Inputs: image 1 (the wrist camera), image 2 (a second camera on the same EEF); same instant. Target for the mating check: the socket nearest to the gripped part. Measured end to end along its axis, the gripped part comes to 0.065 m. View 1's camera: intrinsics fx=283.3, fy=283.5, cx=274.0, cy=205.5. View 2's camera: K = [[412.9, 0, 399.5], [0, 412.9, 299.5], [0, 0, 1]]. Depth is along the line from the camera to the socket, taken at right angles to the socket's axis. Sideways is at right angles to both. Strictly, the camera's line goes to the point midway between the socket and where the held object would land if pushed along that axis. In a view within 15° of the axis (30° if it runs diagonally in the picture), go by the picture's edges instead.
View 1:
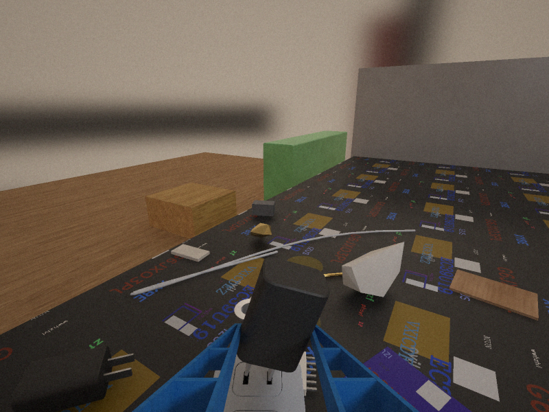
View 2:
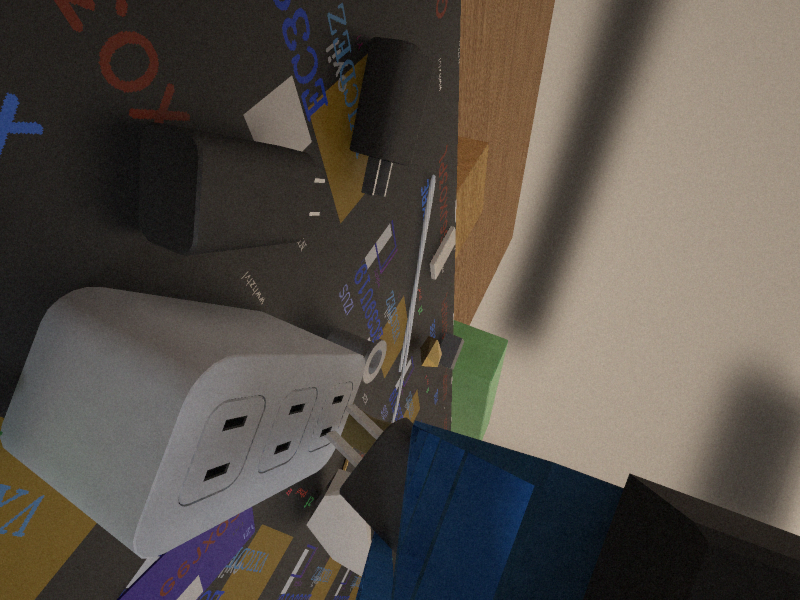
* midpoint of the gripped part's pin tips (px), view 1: x=257, y=373
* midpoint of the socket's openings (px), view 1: x=257, y=377
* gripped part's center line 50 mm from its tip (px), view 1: x=286, y=300
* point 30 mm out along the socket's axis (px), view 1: x=256, y=334
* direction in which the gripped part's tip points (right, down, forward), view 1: [-0.29, 0.90, 0.33]
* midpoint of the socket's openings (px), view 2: x=332, y=415
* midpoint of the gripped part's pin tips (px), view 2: x=339, y=419
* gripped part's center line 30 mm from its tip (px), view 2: x=399, y=478
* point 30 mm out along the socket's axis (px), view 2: x=403, y=452
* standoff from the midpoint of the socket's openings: 3.2 mm
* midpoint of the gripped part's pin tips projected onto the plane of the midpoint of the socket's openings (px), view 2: x=332, y=415
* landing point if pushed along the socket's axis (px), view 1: x=257, y=377
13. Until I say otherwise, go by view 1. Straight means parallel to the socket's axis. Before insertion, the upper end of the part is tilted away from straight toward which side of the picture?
Right
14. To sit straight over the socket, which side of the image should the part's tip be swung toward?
Right
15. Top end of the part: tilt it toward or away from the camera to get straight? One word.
away
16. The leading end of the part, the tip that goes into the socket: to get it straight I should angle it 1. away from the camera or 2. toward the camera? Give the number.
2
